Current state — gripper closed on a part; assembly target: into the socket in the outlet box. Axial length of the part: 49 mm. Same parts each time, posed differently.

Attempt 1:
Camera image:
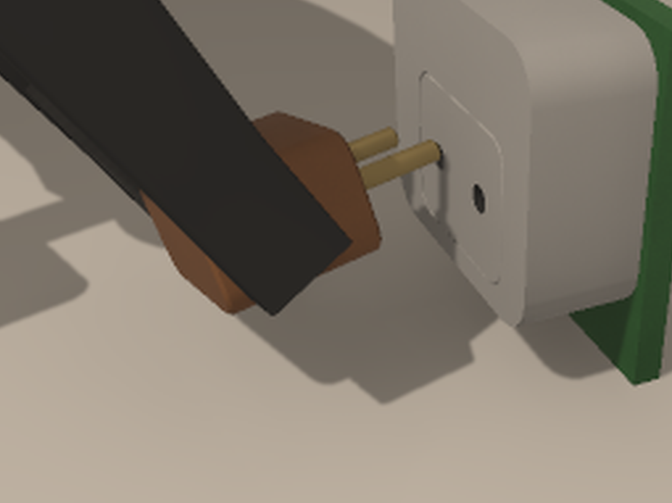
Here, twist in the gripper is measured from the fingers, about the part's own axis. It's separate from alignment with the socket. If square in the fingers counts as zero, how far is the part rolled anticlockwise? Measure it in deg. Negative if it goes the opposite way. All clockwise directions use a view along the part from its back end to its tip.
0

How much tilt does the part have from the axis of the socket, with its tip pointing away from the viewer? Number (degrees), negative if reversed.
2

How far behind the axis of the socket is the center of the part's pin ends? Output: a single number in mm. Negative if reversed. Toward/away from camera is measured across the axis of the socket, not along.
13

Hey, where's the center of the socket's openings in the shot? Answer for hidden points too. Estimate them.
(458, 177)

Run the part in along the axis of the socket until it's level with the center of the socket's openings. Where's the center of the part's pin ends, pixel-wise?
(427, 140)

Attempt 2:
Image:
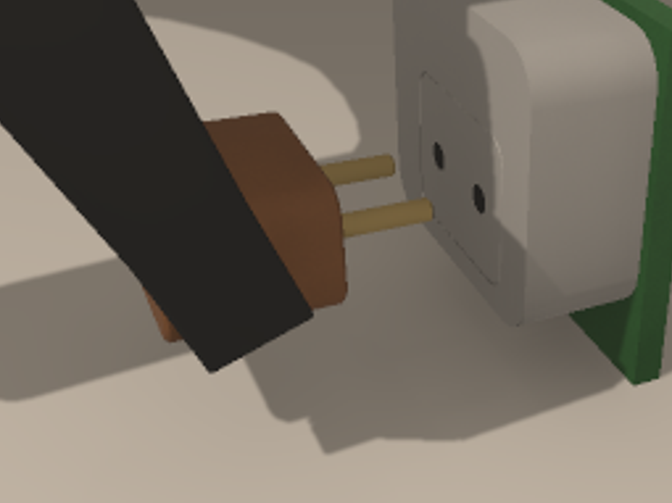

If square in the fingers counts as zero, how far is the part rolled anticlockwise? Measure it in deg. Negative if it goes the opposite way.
0

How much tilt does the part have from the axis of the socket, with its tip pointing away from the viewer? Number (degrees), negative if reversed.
0

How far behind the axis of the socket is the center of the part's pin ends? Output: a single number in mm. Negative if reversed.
0

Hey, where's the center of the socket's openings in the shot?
(458, 177)

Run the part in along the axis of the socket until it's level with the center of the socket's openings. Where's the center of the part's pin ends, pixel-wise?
(458, 177)

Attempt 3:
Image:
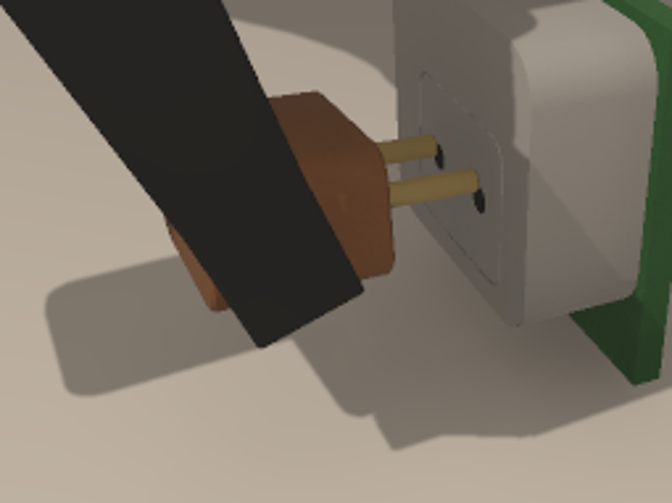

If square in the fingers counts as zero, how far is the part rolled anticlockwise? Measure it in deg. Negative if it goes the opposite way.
5

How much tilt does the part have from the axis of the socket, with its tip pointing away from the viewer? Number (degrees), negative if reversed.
0

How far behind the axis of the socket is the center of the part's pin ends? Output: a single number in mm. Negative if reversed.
-7

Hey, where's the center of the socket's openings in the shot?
(458, 177)

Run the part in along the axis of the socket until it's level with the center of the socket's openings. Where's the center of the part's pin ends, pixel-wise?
(468, 159)

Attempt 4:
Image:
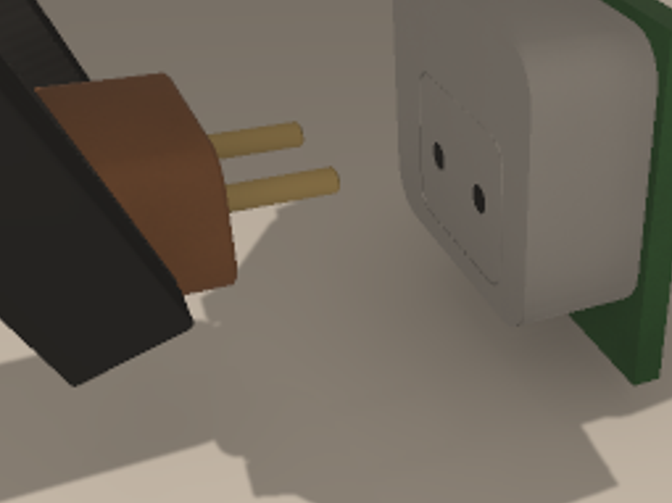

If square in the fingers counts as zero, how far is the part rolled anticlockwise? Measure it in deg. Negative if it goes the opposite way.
10

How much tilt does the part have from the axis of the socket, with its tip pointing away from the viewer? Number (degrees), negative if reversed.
0

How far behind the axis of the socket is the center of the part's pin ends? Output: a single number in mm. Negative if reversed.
-13

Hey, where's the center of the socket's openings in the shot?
(458, 177)

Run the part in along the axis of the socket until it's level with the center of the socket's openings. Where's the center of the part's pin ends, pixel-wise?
(474, 130)

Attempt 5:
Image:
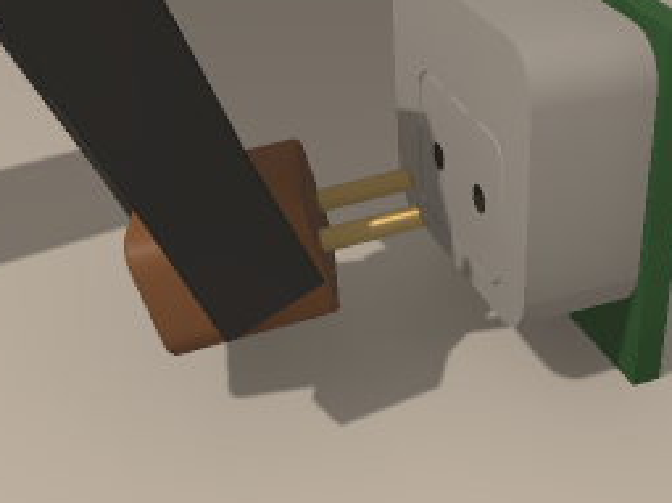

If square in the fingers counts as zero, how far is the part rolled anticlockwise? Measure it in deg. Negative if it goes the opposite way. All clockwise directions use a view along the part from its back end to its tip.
-11

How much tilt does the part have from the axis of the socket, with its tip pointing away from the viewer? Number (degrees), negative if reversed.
-19

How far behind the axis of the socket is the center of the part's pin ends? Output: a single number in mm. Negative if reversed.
3

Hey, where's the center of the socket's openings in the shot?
(458, 177)

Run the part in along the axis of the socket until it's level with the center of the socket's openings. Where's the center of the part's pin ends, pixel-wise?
(455, 188)
